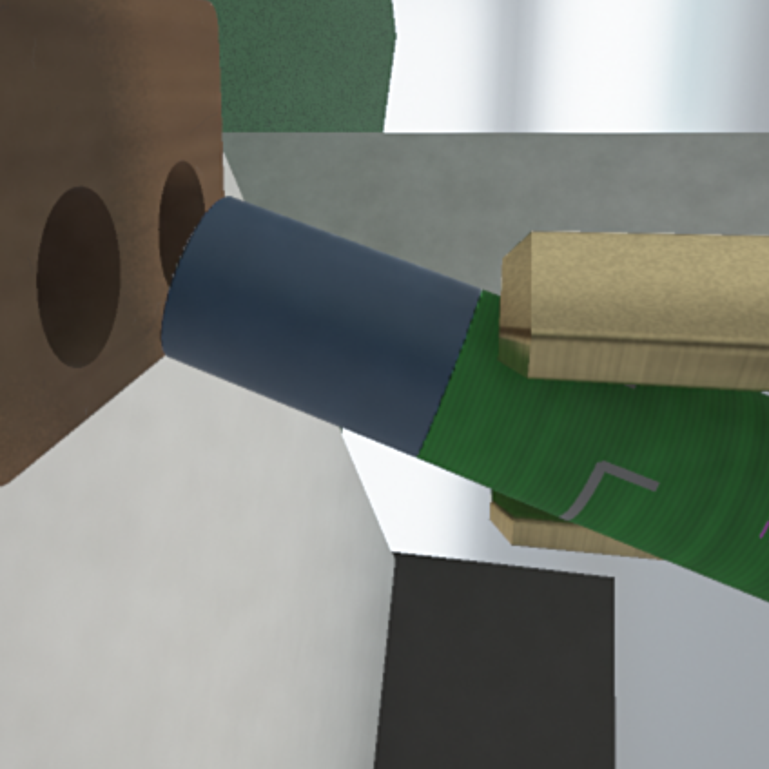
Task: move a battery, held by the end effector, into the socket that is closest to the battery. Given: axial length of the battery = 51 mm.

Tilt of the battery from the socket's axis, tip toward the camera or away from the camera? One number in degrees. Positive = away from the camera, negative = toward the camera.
-2.5
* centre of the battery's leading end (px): (197, 276)
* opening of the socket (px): (82, 277)
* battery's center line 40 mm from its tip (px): (676, 462)
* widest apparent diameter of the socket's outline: 182 px
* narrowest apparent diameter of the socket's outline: 83 px
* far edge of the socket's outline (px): (120, 278)
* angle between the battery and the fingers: 18.8°
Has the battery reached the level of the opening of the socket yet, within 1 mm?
no
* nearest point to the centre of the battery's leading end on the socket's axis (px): (198, 281)
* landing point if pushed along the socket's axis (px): (82, 272)
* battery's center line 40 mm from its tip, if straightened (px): (722, 293)
